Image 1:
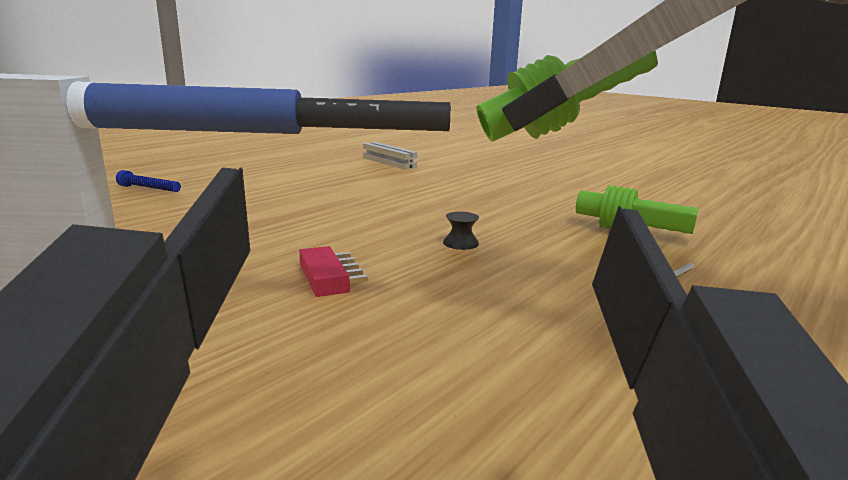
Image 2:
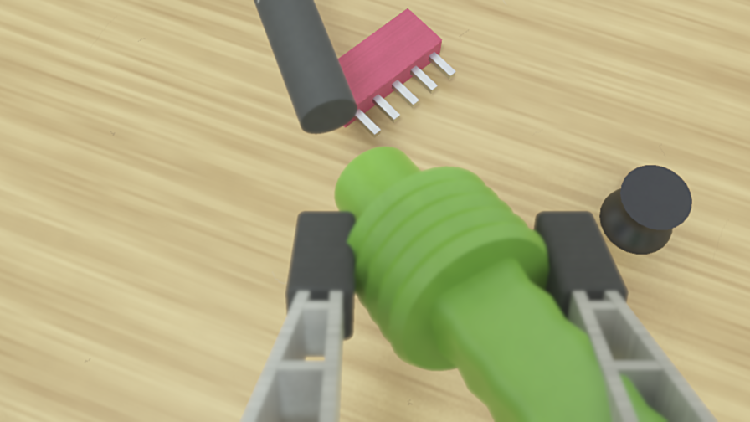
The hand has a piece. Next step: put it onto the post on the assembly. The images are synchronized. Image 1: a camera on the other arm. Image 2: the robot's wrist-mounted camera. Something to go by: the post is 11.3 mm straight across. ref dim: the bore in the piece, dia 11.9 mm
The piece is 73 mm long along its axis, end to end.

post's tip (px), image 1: (449, 116)
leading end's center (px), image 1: (484, 123)
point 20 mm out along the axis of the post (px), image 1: (499, 118)
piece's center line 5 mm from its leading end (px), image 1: (495, 118)
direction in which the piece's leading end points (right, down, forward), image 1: [-0.91, 0.42, -0.01]
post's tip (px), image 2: (329, 117)
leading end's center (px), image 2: (373, 183)
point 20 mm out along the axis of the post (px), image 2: (365, 209)
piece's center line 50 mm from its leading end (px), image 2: (534, 374)
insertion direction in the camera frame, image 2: [-0.34, -0.87, 0.36]
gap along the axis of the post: 14.4 mm
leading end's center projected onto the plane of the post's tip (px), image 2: (347, 119)
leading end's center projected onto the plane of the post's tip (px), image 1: (448, 122)
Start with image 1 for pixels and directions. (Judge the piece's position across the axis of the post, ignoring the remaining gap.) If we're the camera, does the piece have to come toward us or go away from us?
toward us
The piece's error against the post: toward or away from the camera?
Away
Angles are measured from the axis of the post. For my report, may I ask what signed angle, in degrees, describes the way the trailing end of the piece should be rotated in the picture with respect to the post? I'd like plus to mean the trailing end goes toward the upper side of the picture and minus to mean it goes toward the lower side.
-25.7°
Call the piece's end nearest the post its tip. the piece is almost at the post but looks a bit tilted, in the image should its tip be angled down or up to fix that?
its tip should be angled up.
